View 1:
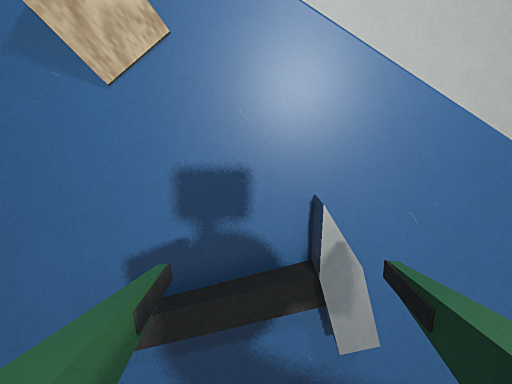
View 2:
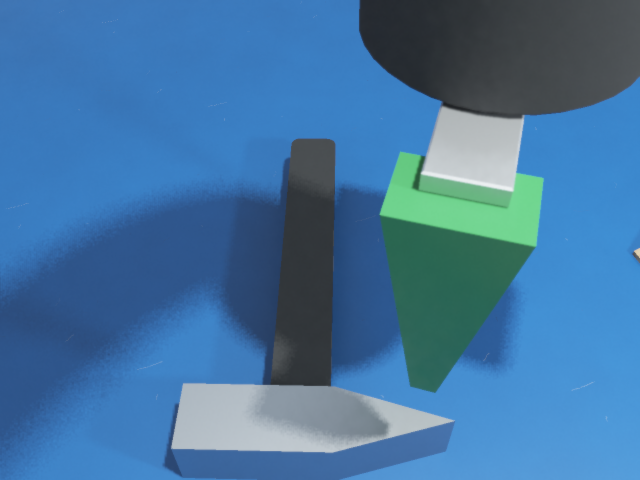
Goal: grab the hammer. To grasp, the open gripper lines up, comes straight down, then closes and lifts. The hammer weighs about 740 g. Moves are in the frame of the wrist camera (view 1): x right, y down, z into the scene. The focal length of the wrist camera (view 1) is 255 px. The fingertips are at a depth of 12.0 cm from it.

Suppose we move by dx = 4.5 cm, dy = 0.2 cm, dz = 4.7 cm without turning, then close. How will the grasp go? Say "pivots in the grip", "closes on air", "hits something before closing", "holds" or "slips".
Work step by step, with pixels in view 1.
Open fingertips: [263, 252] and [416, 250]
Their height above the table: 3.8 cm
Way in: clear.
Between the pads: nothing. They close 0.8 cm short of it.
Answer: closes on air
